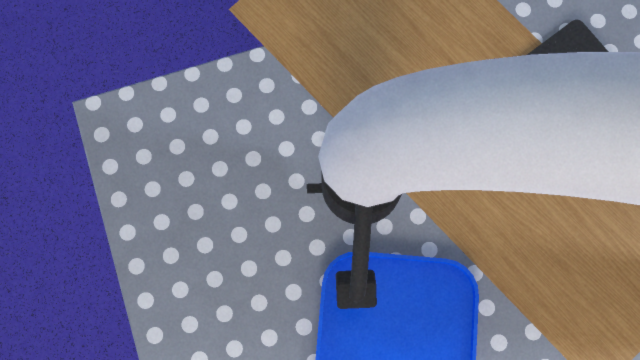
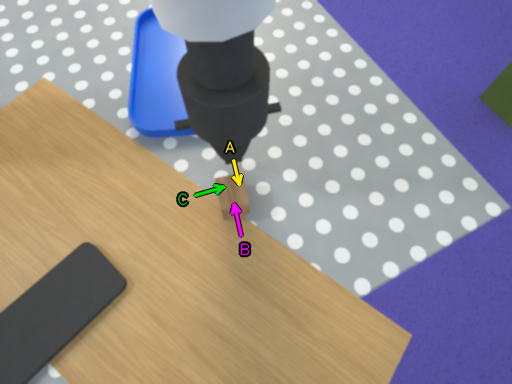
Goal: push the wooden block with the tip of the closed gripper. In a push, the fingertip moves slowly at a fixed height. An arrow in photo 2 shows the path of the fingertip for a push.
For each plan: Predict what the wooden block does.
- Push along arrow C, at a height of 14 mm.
It slides, and turns clockwise by about 40° (seen from above).
